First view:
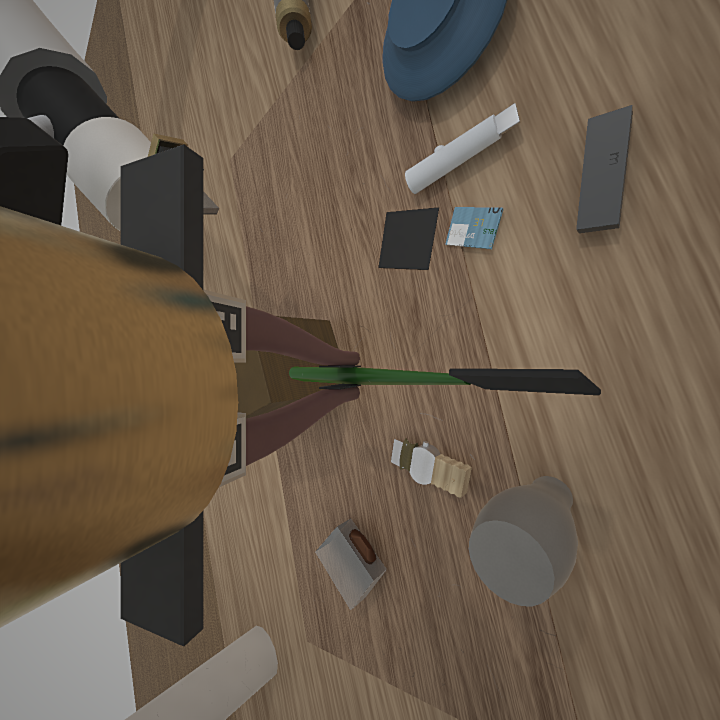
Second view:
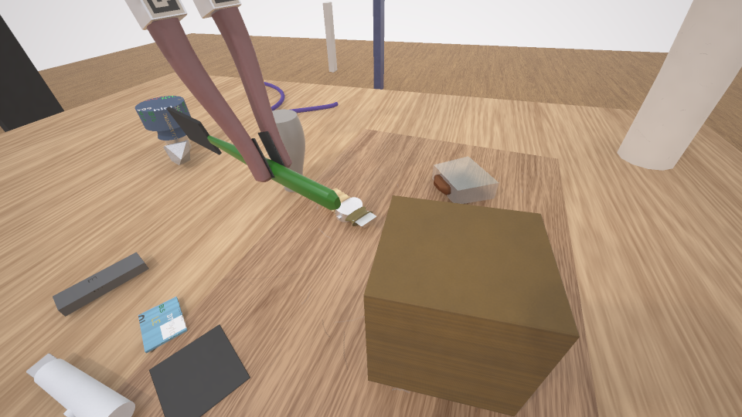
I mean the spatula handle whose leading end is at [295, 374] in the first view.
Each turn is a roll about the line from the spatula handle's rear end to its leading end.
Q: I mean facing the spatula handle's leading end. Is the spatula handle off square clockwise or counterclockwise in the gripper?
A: Counterclockwise

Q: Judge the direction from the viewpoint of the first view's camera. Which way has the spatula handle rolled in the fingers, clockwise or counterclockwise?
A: Clockwise

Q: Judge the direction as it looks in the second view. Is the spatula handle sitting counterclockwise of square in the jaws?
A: Yes

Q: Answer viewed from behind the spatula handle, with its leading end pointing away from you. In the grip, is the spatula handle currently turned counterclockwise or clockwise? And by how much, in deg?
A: 13.0° clockwise
